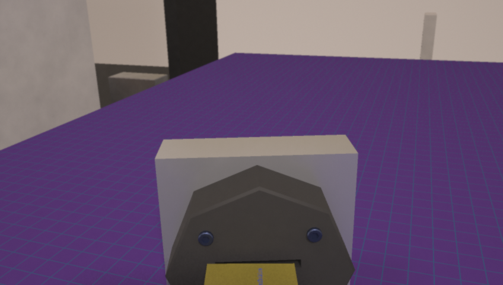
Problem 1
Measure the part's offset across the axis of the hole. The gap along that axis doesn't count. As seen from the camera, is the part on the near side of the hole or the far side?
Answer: near

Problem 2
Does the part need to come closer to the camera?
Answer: No.

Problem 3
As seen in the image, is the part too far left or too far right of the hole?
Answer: Too far left
